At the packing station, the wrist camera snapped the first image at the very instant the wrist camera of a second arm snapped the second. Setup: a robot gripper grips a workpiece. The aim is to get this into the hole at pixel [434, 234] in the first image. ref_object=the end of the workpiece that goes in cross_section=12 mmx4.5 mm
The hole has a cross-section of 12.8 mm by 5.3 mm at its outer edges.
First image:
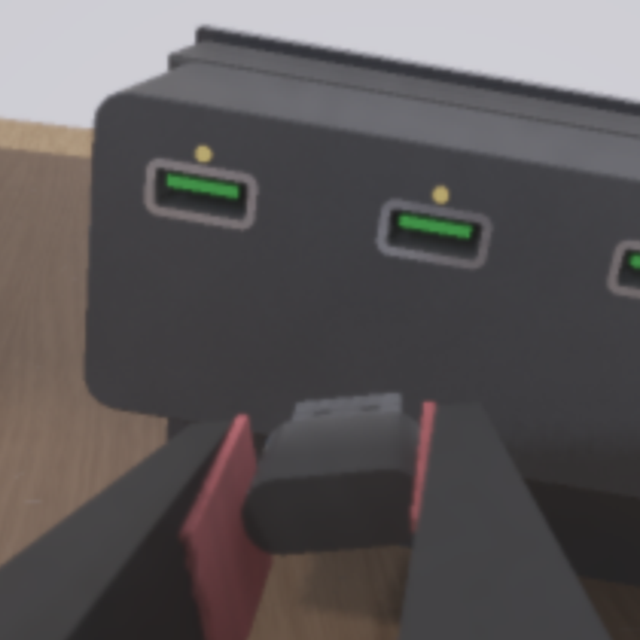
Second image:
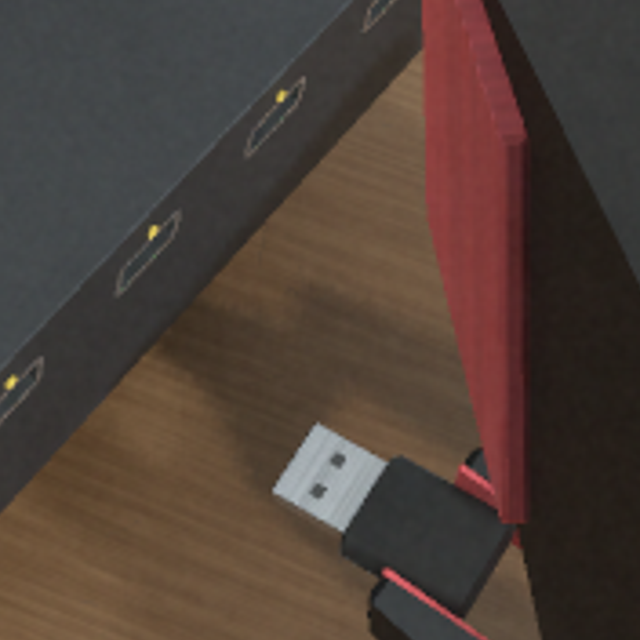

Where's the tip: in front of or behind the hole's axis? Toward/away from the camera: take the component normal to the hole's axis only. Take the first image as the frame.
behind

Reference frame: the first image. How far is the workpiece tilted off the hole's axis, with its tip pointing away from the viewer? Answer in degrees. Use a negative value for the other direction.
7

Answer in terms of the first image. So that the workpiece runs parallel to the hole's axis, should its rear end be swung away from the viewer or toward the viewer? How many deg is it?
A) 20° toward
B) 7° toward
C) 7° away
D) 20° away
C

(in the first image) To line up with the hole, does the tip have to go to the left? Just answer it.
no

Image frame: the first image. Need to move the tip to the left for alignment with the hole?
no

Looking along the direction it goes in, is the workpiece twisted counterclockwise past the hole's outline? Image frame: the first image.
Yes.

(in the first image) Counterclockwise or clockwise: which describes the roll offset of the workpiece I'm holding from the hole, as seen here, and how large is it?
Counterclockwise, 15°.

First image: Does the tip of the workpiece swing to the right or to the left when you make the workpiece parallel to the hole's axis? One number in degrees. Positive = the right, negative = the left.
2

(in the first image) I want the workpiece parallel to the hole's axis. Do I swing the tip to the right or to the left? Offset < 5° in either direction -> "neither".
neither
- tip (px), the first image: (351, 415)
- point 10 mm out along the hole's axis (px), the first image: (431, 253)
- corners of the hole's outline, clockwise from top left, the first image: (390, 207), (483, 223), (476, 261), (384, 245)
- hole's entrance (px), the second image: (147, 252)
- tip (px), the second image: (294, 461)
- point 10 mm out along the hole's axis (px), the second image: (204, 291)
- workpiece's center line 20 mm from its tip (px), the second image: (418, 532)
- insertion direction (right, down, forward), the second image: [-0.77, -0.51, 0.38]
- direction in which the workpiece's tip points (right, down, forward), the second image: [-0.79, -0.41, 0.46]
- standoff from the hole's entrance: 32.3 mm
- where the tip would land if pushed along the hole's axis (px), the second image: (113, 334)
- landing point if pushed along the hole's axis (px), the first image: (373, 327)
